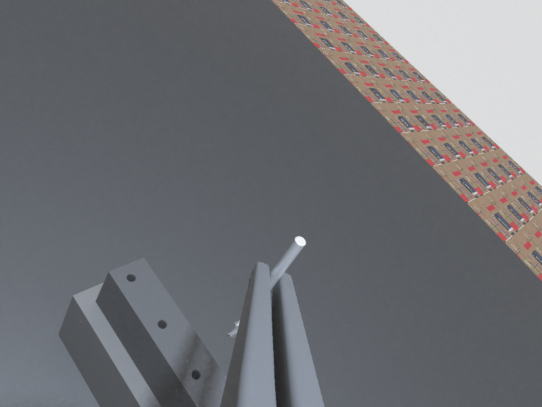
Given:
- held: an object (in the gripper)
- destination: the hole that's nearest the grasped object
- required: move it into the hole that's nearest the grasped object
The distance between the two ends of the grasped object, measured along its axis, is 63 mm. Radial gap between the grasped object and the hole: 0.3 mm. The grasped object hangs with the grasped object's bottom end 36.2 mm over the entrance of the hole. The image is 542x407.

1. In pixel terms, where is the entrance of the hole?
[196, 374]

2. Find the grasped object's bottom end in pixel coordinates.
[231, 335]

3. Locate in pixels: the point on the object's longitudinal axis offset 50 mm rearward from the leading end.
[283, 264]

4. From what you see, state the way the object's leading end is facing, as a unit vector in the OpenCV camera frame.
[-0.41, 0.67, 0.62]

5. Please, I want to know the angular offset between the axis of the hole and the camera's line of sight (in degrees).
29°

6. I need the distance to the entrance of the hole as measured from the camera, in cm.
20.5 cm

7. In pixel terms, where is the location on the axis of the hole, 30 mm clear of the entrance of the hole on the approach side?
[222, 347]

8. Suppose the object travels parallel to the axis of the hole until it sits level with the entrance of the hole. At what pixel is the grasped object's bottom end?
[198, 369]

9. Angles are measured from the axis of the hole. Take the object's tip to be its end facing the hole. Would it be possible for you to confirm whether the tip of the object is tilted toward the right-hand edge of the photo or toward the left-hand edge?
It is tilted toward the right-hand edge.

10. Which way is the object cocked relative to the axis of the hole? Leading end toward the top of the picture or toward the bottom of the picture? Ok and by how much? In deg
down, 1°

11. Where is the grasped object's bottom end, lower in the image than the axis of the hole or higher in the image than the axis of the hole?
higher

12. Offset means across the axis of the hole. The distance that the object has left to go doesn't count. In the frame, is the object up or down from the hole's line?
It's up from the line in the frame.
